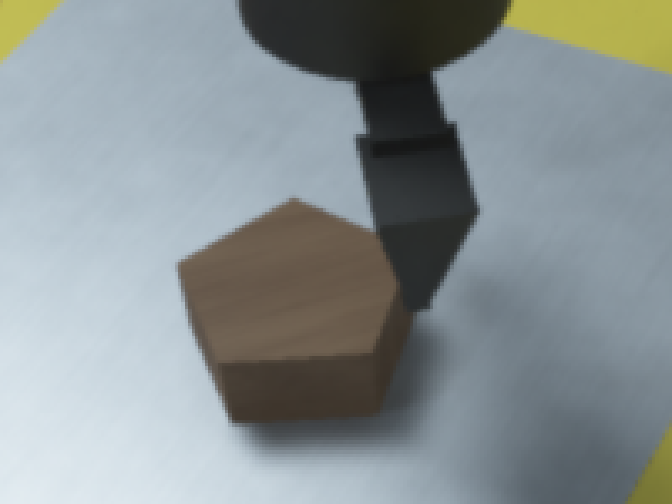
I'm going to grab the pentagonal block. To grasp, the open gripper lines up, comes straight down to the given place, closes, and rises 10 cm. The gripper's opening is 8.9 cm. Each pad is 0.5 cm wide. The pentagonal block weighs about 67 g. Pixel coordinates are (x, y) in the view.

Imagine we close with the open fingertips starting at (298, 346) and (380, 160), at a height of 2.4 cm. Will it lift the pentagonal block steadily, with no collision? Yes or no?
No
